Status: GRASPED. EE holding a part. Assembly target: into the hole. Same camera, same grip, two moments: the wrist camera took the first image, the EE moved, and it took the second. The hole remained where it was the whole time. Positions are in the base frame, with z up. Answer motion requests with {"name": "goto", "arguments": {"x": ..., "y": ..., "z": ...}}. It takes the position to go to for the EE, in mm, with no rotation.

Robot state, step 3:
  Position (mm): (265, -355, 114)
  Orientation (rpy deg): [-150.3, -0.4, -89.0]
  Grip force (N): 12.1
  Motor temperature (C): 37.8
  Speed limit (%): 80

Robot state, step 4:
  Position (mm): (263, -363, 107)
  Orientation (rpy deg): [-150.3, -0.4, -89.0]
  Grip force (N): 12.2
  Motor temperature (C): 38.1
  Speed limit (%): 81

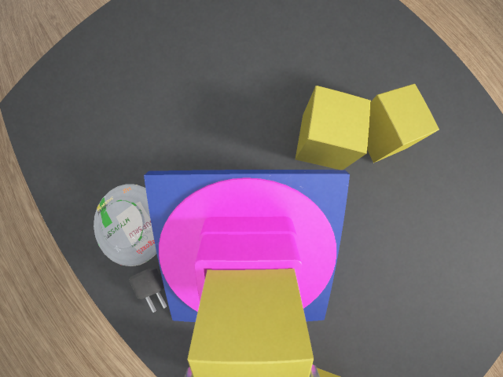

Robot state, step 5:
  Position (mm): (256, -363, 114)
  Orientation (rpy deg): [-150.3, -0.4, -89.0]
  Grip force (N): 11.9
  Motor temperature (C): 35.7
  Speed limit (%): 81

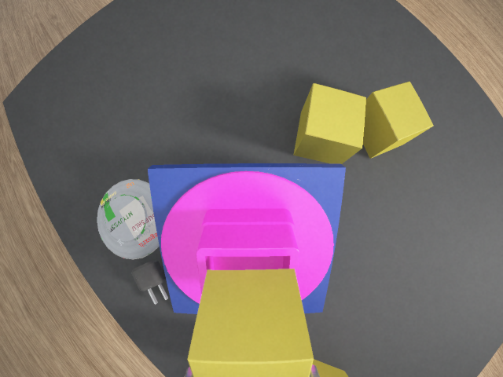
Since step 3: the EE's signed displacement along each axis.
(-9, -8, 0)
